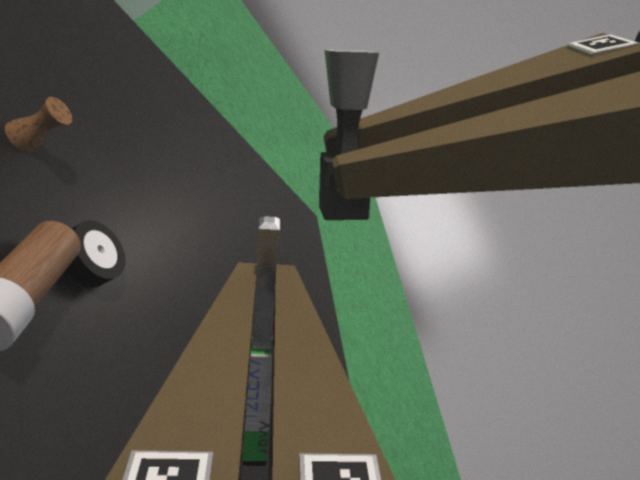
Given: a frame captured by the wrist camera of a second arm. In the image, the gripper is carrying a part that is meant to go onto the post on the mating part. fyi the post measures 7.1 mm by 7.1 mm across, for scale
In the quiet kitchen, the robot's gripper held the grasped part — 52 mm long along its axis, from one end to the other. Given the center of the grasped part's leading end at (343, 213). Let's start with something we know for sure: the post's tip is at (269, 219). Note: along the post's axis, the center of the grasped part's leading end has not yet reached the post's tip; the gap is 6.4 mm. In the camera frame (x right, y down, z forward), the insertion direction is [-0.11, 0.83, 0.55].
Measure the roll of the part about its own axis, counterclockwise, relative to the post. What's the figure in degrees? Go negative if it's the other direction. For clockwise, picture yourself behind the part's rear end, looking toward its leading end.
4
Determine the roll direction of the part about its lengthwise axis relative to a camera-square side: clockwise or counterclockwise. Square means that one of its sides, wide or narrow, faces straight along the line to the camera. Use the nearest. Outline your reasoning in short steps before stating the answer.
Across its leading end, its midline runs from (321, 213) to (364, 212)
Square to the camera, that would run from (320, 212) to (365, 214)
So it's rolled about 11° counterclockwise
Answer: counterclockwise
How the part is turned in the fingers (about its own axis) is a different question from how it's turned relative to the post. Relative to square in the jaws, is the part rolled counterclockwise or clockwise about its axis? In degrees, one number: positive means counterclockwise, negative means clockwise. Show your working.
Across its leading end, its midline runs from (321, 213) to (364, 212)
Square in the fingers, that would run from (321, 213) to (364, 212)
So it's rolled about 0°
Answer: 0
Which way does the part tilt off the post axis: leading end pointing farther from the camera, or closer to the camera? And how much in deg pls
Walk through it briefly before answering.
If it were straight, the part would be seen about 60° from end-on
It's seen about 72° from end-on
Its rear end leans 72 - 60 = 12° farther from the camera, so its leading end points closer to the camera
Answer: closer, 12°
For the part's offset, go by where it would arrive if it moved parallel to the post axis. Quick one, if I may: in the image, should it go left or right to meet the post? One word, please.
left
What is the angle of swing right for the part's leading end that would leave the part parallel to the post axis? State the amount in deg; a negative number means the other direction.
-5
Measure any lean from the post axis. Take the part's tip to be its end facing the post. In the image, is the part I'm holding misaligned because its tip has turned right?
Yes
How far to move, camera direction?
1.2 mm away from the camera.
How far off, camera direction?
1.2 mm too close to the camera.
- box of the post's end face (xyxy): [263, 216, 275, 222]
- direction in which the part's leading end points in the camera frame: [-0.03, 0.93, 0.36]
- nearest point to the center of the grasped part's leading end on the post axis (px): (270, 203)
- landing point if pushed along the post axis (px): (340, 229)
